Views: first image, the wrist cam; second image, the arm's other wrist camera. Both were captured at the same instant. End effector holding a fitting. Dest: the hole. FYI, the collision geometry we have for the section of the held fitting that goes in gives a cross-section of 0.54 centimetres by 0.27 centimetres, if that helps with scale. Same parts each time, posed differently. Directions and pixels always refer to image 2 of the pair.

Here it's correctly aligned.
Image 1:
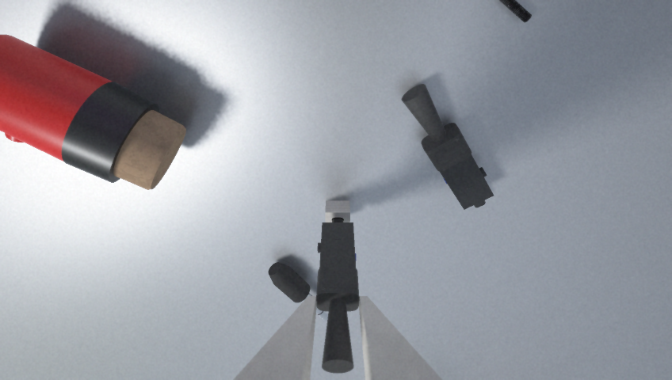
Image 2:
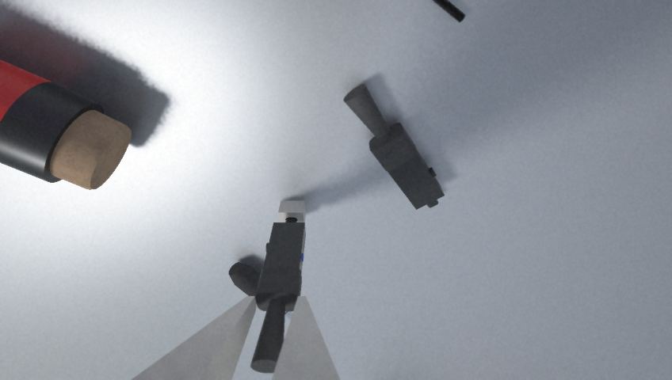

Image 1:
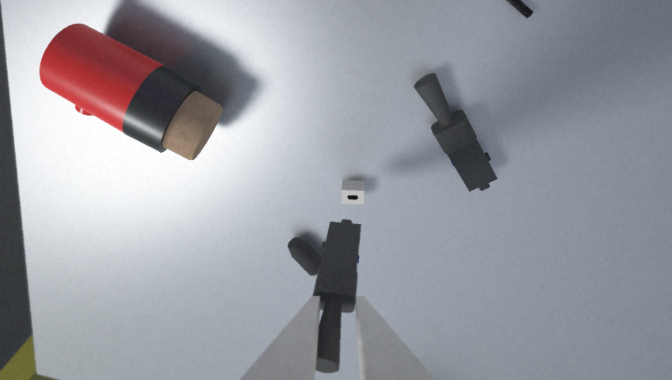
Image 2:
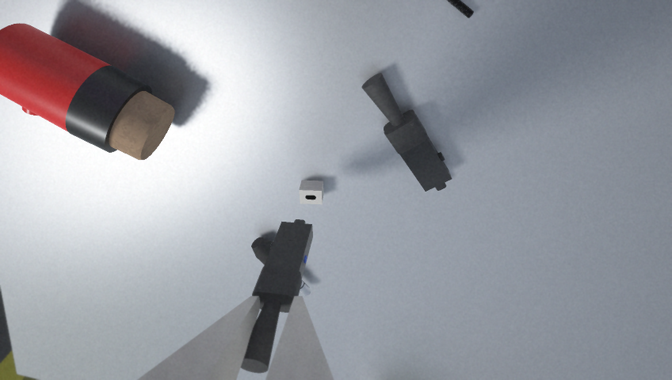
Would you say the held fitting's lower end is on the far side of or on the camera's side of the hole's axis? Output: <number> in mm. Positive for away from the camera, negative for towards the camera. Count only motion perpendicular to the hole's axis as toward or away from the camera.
-1
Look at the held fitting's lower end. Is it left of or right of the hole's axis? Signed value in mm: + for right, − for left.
-3
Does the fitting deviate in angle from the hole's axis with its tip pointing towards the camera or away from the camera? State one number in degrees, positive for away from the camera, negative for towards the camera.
-1
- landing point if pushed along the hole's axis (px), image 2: [305, 195]

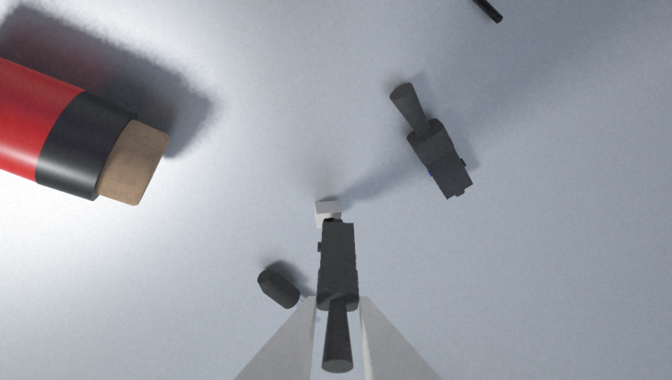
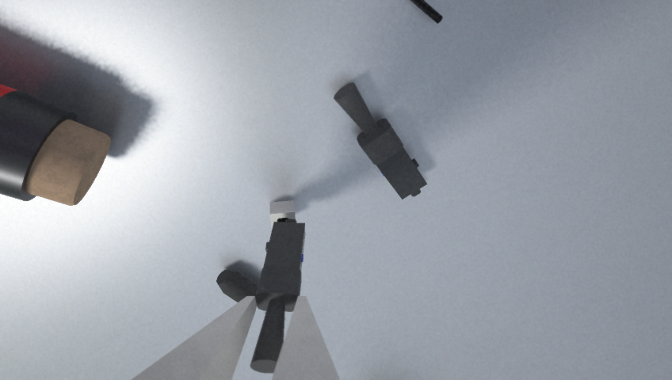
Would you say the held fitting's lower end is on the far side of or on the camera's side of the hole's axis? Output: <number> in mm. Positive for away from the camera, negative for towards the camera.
-1
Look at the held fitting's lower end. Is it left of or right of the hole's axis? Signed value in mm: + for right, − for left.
4
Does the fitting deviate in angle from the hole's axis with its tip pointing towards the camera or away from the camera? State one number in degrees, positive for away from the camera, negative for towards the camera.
-1
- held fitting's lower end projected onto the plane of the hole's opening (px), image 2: [290, 218]

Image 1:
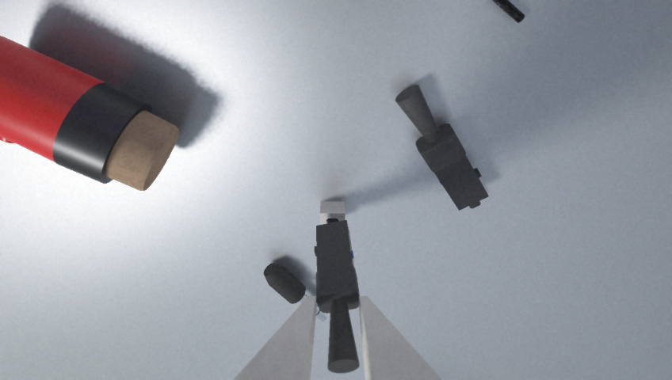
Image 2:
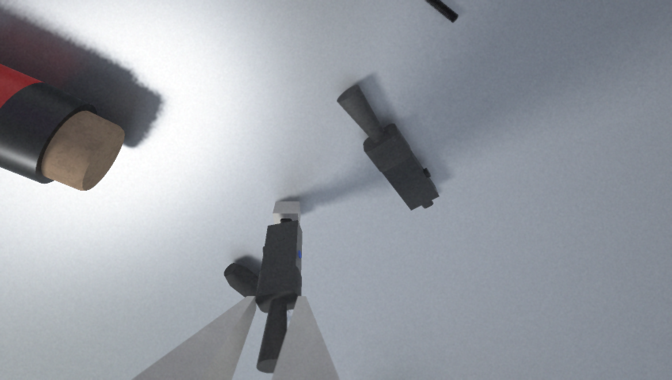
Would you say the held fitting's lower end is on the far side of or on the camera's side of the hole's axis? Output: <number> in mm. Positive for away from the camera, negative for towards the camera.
0
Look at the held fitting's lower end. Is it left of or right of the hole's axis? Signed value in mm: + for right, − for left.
0
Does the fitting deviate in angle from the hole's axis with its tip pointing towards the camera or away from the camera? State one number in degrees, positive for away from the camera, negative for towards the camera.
1
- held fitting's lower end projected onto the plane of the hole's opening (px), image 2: [286, 220]

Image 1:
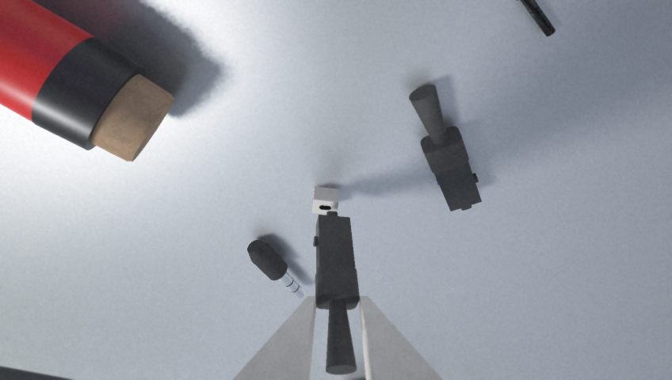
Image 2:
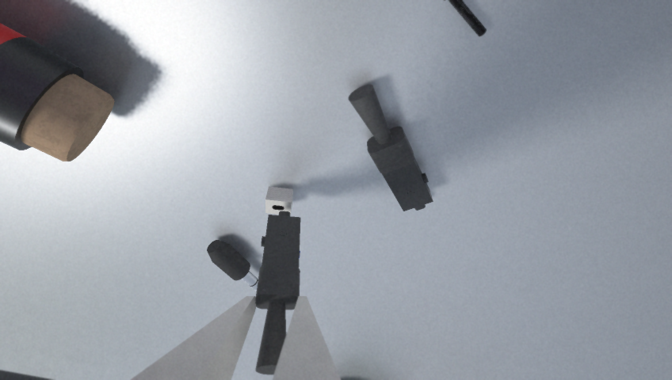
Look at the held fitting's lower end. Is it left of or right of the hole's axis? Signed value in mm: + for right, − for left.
3
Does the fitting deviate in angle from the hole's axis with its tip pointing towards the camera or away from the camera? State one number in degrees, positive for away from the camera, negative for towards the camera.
0
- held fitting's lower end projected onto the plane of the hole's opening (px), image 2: [285, 208]
